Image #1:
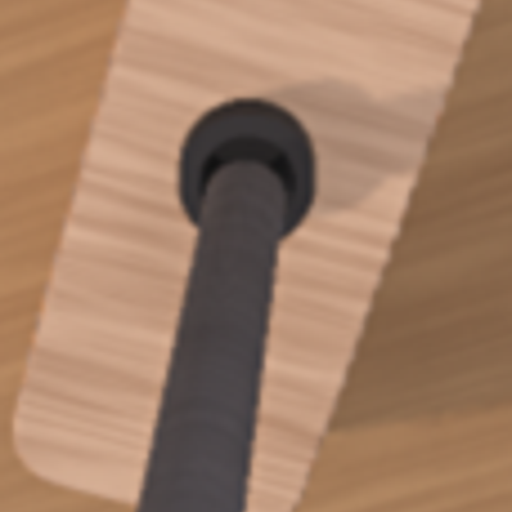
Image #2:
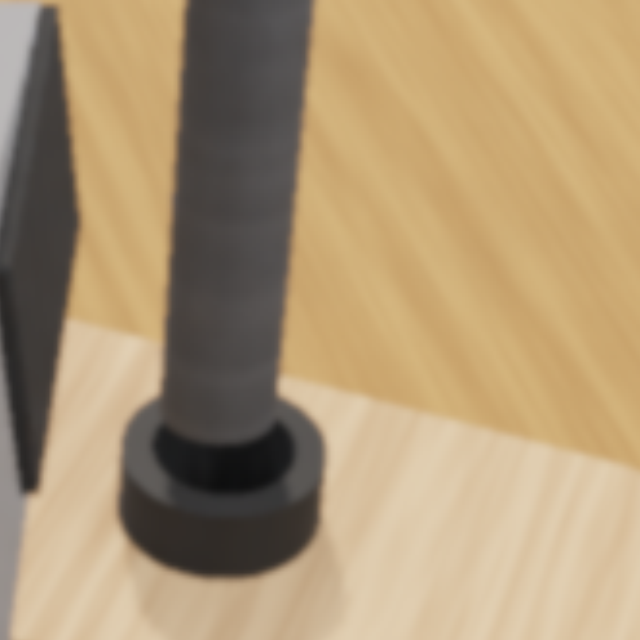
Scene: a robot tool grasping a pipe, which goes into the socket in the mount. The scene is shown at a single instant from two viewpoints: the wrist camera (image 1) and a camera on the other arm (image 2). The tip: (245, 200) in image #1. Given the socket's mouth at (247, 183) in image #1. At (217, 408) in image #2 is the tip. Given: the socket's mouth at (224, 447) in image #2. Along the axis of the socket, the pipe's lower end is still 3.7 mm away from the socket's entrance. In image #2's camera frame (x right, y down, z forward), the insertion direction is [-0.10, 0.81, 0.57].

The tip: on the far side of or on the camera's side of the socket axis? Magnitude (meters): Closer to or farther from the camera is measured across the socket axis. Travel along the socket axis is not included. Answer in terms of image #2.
0.000 m
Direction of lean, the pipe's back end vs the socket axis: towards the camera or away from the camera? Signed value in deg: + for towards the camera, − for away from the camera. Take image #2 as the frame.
-3
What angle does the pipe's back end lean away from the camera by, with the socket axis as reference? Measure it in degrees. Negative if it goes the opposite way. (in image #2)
3
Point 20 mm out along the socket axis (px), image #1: (246, 245)
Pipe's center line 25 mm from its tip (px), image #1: (231, 281)
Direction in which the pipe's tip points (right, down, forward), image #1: [0.10, -0.53, 0.84]
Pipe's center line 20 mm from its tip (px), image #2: (235, 185)
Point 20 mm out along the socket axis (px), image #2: (241, 237)
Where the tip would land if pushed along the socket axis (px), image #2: (215, 445)
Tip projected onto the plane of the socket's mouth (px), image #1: (245, 189)
